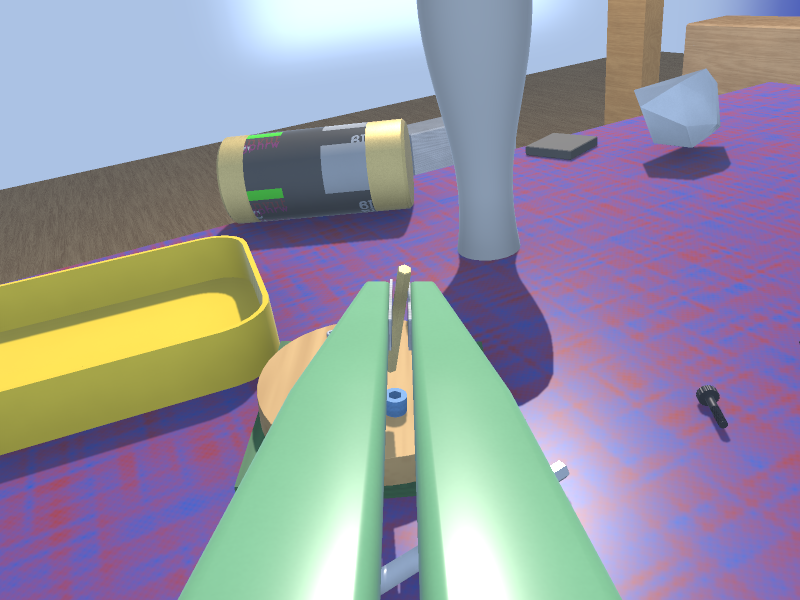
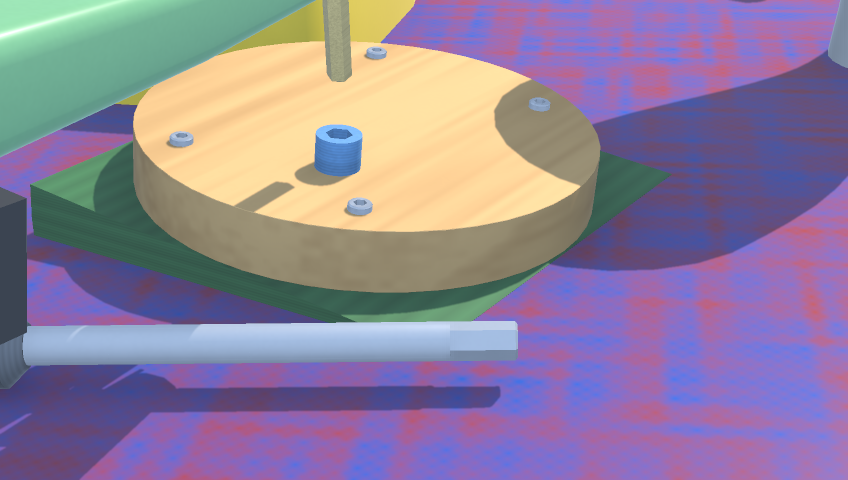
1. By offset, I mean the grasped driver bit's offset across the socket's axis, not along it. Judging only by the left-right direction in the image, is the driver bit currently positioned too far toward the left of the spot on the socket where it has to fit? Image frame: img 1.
Yes
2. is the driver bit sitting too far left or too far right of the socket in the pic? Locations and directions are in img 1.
too far left
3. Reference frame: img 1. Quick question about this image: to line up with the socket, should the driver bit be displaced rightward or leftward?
It should be displaced rightward.
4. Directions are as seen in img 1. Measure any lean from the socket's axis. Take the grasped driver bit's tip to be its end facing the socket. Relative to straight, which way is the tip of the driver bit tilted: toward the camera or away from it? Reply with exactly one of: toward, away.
away
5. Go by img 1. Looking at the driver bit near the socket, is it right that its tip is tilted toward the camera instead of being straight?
No
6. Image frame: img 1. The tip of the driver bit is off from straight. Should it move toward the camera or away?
toward
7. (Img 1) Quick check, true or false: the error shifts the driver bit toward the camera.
False
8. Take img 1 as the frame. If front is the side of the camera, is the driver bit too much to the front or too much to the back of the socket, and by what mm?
Too much to the back, 1.4 mm.
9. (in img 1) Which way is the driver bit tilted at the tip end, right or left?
Left
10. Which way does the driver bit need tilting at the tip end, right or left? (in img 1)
Right
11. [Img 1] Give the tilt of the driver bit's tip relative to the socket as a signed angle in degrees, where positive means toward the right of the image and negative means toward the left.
-6°
